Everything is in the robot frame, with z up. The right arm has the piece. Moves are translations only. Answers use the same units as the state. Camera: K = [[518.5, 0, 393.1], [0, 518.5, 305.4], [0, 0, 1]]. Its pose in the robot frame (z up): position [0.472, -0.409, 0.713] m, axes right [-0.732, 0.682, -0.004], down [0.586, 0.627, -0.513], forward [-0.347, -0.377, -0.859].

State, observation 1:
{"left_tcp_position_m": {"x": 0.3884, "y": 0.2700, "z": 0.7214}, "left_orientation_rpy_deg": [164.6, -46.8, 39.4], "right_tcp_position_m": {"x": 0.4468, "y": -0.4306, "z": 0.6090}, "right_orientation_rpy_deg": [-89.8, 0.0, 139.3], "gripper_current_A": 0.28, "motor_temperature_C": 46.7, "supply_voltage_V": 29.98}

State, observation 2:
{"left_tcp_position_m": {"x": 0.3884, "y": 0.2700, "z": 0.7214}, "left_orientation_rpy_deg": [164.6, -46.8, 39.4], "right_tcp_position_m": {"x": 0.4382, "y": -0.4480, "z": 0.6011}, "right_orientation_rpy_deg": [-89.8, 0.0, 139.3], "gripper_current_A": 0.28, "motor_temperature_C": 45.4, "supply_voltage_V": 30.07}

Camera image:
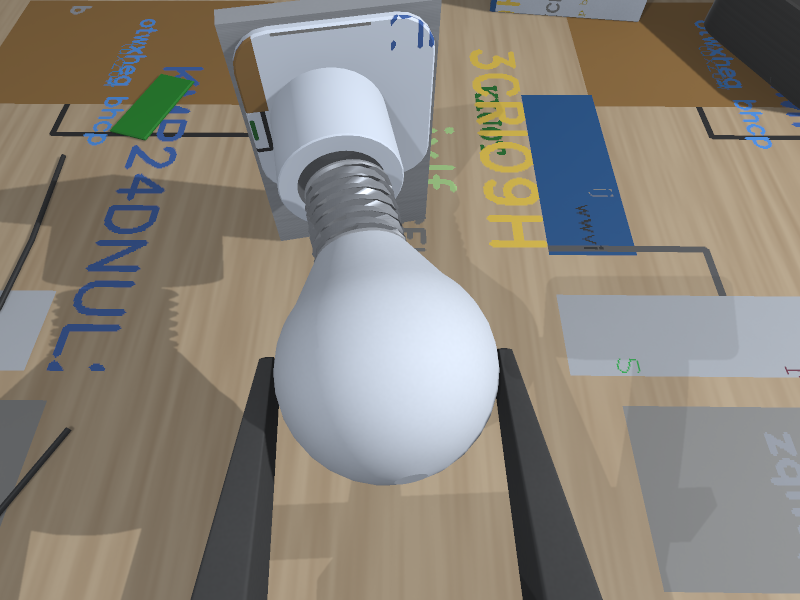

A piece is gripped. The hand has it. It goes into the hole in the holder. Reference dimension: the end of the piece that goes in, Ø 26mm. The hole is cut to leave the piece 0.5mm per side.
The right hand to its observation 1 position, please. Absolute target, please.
{"x": 0.4468, "y": -0.4306, "z": 0.6090}
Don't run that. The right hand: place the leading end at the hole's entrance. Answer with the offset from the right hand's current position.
{"x": -0.0029, "y": -0.0064, "z": -0.0048}
